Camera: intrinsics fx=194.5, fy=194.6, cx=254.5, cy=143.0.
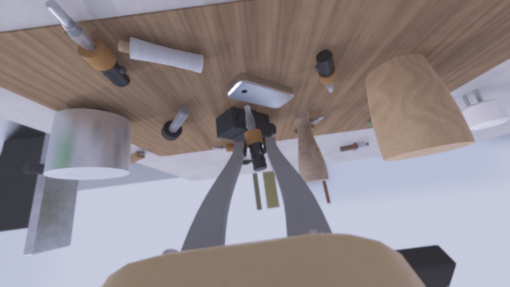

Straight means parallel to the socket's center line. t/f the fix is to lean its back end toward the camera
false

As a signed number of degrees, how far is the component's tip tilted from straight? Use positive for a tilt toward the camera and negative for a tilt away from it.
-4°

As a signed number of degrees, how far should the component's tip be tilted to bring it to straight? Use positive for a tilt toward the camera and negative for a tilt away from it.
+4°

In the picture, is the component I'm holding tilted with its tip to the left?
Yes

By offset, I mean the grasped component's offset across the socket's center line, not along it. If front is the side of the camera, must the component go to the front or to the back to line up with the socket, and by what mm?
To the front, 4.1 mm.

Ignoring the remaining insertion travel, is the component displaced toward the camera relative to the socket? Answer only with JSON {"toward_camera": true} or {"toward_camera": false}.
{"toward_camera": false}
